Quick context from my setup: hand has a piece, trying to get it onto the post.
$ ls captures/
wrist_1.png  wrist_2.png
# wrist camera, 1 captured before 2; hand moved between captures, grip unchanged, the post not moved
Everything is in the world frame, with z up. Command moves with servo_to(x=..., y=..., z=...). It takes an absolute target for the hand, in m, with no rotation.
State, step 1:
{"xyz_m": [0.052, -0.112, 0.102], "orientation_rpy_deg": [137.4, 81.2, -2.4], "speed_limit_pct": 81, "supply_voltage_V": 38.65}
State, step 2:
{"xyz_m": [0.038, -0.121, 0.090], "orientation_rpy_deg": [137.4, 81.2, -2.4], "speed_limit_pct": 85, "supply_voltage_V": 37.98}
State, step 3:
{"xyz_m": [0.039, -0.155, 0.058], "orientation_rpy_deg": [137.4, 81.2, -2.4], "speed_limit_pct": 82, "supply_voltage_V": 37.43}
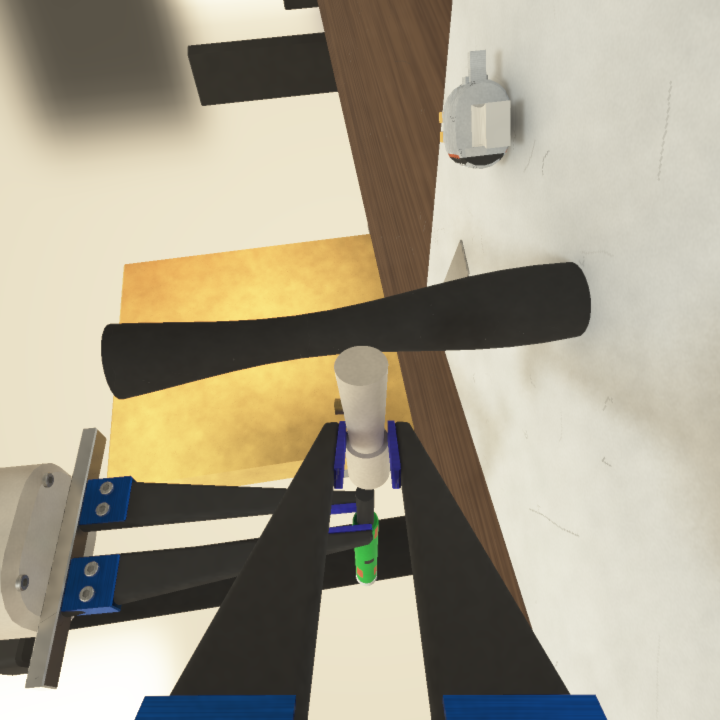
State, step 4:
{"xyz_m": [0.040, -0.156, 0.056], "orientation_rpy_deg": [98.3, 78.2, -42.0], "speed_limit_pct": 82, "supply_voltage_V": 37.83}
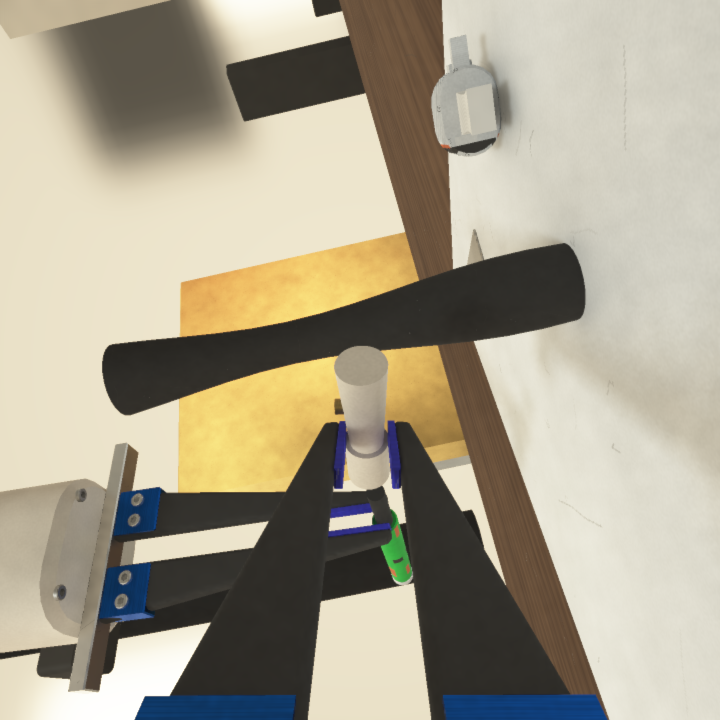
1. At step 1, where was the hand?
[0.052, -0.112, 0.102]
